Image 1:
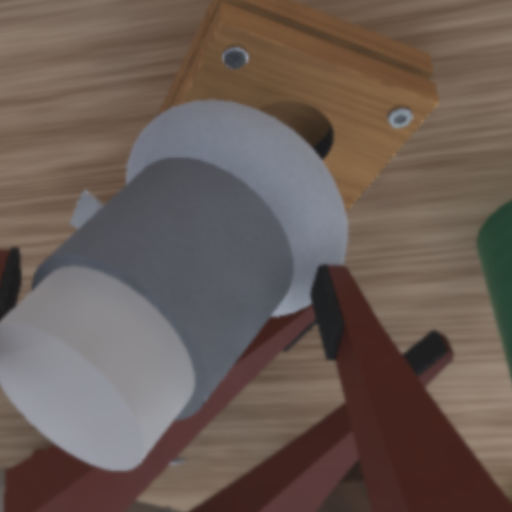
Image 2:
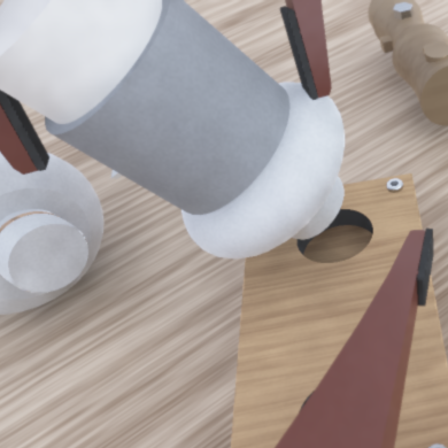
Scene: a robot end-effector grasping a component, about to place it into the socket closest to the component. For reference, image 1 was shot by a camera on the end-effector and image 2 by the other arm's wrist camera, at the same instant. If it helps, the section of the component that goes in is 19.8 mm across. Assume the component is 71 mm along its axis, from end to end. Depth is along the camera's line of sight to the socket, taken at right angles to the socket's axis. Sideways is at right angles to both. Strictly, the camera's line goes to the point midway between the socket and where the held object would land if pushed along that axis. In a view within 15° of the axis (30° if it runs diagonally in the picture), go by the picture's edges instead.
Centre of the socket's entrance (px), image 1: (284, 140)
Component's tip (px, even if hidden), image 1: (275, 165)
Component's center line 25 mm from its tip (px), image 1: (212, 234)
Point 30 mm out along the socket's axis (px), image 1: (285, 246)
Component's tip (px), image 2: (316, 207)
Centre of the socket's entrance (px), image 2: (335, 234)
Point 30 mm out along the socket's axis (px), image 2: (305, 145)
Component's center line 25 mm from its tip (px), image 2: (239, 152)
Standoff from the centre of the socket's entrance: 9.9 mm
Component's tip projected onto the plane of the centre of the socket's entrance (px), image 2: (325, 234)
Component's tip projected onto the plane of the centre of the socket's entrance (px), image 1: (275, 133)
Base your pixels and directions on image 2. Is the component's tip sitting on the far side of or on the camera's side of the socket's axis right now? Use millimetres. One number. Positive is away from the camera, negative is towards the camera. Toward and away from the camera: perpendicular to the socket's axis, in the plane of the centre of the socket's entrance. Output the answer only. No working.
1.4
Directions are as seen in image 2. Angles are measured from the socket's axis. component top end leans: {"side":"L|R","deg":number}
{"side":"L","deg":29}
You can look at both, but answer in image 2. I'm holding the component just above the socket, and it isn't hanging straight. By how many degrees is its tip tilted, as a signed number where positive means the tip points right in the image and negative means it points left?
29°
